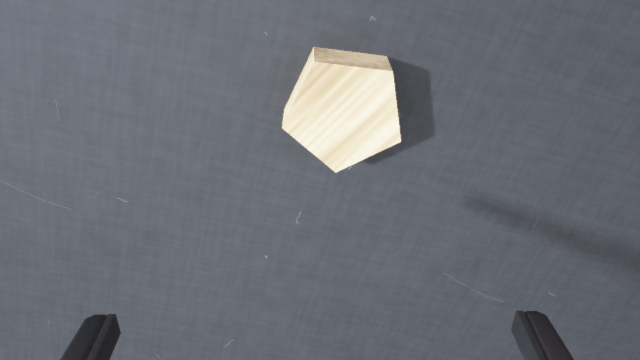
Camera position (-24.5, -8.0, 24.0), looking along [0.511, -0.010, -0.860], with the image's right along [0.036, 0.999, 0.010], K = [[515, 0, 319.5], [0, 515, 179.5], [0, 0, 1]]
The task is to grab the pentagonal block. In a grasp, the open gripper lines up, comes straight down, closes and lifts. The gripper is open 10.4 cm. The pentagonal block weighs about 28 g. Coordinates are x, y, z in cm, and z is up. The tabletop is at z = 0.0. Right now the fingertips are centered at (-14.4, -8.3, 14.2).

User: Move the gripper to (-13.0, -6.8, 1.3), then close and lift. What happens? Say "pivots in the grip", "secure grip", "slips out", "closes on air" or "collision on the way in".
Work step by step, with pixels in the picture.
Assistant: Open fingertips: (242, 144) and (453, 143)
Their height above the table: 1.3 cm
Way in: clear.
The fingers overlap it by 0.9 cm from their tips.
They meet a corner or a slope.
That's too steep for friction to hold.
Answer: slips out

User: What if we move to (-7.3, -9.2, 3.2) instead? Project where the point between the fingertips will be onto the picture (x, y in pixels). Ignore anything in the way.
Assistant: (303, 261)

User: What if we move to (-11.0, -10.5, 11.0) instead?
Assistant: (258, 322)

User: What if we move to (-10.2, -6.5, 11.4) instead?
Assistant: (372, 346)

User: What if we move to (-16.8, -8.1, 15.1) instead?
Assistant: (321, 272)

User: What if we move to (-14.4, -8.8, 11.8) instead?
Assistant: (299, 261)

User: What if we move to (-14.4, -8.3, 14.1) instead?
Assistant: (316, 317)
